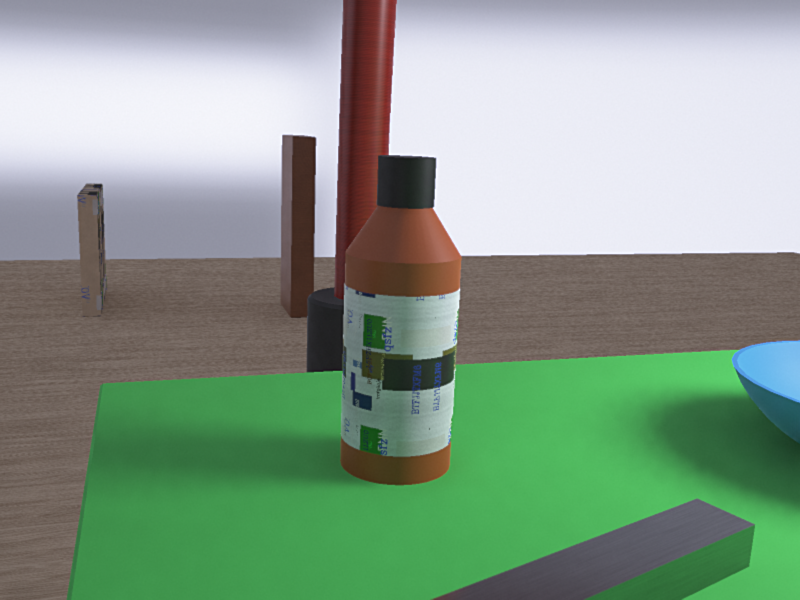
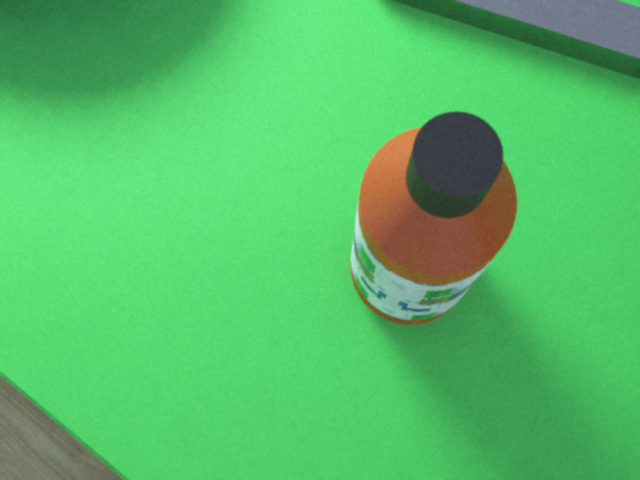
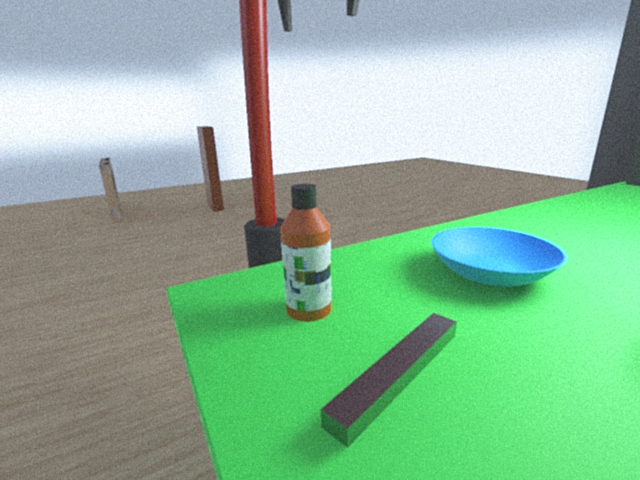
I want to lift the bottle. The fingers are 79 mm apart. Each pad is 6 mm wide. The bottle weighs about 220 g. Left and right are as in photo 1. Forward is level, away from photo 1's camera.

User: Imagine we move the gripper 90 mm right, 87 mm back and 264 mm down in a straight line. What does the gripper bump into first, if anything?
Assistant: Nothing
